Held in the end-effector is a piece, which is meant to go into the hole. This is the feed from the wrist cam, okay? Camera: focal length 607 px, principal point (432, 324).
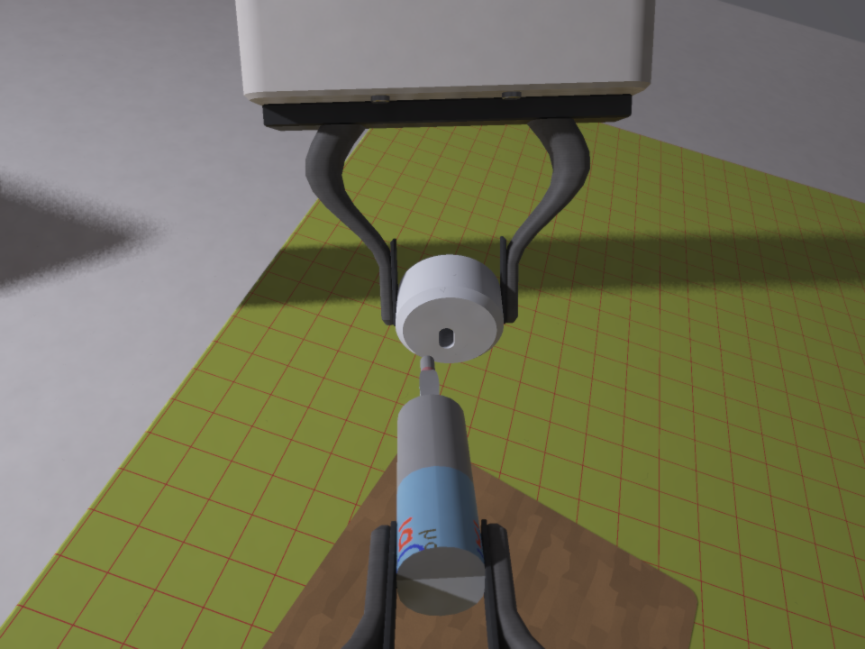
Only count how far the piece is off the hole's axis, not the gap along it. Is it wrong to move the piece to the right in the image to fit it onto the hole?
No
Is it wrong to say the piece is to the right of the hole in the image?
Yes
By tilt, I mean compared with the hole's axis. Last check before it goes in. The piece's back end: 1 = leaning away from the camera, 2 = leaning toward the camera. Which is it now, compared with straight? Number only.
2
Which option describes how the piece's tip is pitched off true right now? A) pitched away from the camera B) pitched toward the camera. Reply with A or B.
A
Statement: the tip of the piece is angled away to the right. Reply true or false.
false
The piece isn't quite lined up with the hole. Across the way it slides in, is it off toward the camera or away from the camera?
toward
